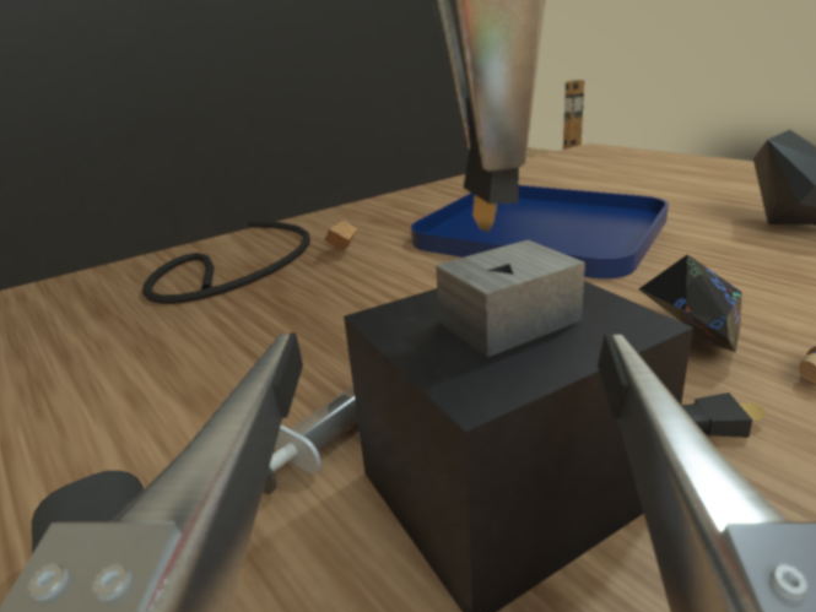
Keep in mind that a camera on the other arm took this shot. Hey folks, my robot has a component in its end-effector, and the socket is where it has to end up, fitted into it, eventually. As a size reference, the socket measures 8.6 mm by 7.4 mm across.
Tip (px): (486, 230)
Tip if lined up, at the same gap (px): (502, 231)
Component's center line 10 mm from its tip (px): (489, 194)
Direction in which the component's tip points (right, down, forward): [-0.06, 0.92, 0.38]

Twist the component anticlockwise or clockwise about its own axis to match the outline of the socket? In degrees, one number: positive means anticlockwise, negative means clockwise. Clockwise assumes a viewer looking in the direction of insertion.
11

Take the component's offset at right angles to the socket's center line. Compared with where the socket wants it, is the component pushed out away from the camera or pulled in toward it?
Pushed out

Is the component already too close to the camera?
No
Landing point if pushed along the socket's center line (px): (487, 267)

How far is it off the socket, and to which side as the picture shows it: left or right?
4.5 mm to the left

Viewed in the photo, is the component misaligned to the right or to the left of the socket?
Left
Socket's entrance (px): (503, 269)
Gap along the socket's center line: 11.1 mm
